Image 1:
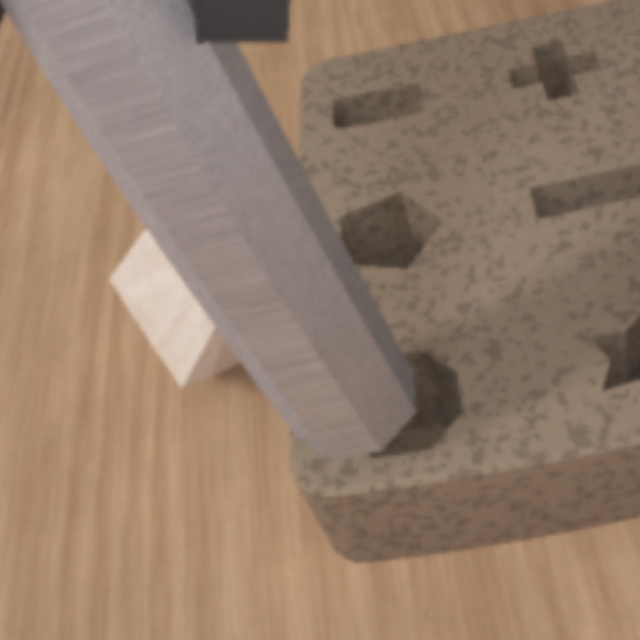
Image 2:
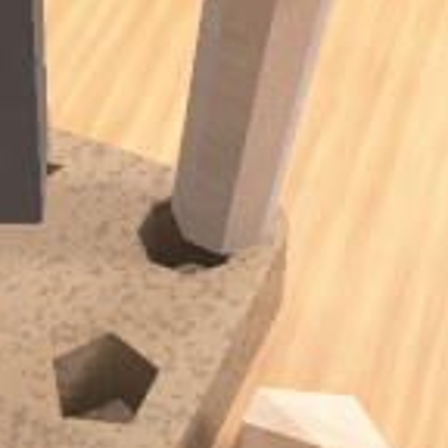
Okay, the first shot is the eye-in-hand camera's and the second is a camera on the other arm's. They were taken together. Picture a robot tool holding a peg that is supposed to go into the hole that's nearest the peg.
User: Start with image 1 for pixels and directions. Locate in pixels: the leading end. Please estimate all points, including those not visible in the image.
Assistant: [357, 407]
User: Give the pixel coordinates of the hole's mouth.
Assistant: [397, 400]
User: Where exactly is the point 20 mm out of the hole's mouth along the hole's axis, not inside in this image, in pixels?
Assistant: [376, 338]
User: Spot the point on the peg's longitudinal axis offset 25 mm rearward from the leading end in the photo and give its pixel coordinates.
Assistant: [306, 329]
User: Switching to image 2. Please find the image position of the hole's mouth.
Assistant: [189, 231]
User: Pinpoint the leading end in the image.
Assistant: [221, 215]
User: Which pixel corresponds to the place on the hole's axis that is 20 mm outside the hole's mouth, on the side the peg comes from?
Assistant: [188, 177]
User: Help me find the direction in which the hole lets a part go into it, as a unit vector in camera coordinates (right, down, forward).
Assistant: [0.05, 0.68, 0.73]
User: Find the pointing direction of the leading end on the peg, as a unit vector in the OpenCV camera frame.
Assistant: [-0.06, 0.63, 0.78]
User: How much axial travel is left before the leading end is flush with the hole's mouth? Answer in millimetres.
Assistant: 5.2 mm
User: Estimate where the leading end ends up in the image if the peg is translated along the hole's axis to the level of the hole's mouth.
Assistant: [221, 228]
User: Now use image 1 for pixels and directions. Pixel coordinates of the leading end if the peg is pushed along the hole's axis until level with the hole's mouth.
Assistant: [363, 422]
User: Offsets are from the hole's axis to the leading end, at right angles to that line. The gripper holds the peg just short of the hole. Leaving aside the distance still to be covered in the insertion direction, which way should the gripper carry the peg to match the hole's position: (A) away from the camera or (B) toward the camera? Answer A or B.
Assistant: A
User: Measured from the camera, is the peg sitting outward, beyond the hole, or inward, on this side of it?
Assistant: Inward
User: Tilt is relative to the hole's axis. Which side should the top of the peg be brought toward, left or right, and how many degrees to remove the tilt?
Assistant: Right, 7°
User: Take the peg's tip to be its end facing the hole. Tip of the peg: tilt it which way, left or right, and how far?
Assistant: 7° to the left
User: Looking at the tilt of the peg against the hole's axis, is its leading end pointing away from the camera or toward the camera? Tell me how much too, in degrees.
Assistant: toward, 3°
